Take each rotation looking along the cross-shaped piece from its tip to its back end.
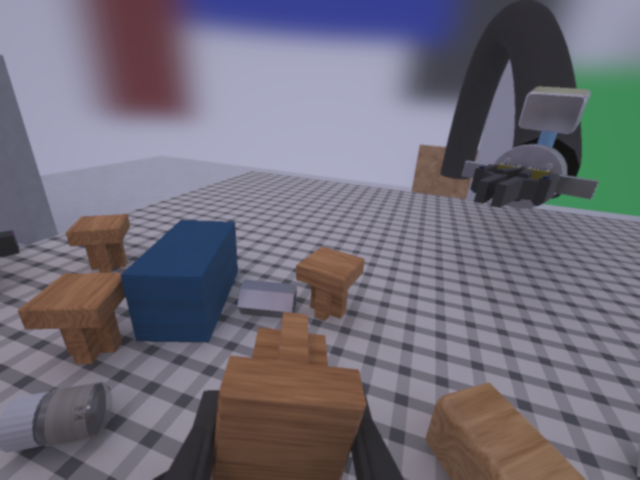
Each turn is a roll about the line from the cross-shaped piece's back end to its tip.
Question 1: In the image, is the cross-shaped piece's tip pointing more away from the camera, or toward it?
Away
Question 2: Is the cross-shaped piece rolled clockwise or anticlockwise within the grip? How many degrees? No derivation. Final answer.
7.6° anticlockwise
